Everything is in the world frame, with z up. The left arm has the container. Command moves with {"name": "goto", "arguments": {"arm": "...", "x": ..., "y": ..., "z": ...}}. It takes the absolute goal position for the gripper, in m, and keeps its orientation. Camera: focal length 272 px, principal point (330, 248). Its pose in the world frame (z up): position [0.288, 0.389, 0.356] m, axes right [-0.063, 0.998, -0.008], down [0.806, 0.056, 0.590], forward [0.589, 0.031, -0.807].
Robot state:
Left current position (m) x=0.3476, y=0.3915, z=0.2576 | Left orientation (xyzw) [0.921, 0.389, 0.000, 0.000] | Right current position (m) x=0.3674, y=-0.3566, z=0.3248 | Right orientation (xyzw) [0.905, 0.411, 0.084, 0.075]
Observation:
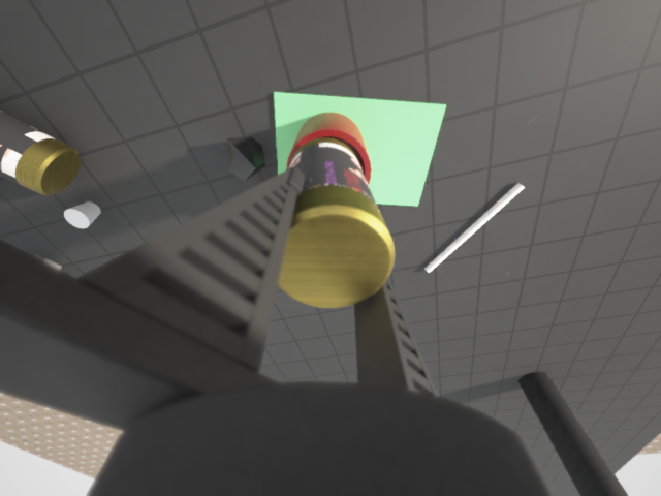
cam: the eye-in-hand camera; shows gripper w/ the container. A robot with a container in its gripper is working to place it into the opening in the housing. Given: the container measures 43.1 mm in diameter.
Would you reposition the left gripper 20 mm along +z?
{"name": "goto", "arguments": {"arm": "left", "x": 0.3476, "y": 0.3915, "z": 0.2776}}
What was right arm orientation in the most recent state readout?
[0.905, 0.411, 0.084, 0.075]
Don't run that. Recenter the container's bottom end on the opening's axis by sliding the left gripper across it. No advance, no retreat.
{"name": "goto", "arguments": {"arm": "left", "x": 0.3513, "y": 0.3943, "z": 0.2576}}
